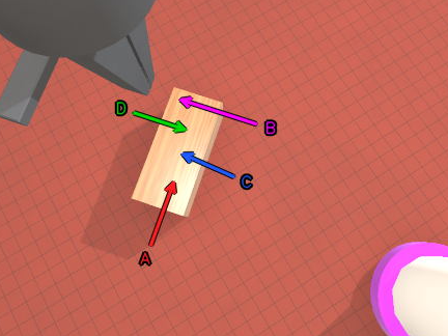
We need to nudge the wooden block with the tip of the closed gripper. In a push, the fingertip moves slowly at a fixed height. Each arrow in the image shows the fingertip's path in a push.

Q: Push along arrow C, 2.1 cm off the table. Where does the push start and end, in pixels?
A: From (233, 176) to (183, 154)

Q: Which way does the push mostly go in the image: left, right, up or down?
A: left

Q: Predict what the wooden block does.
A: It slides along with almost no turn.
